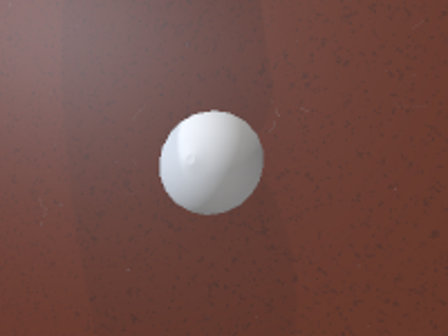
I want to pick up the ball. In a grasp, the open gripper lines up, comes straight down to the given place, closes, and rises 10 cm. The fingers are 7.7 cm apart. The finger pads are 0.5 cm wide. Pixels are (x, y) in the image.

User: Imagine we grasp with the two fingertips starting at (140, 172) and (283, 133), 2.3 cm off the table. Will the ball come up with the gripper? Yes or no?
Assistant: Yes
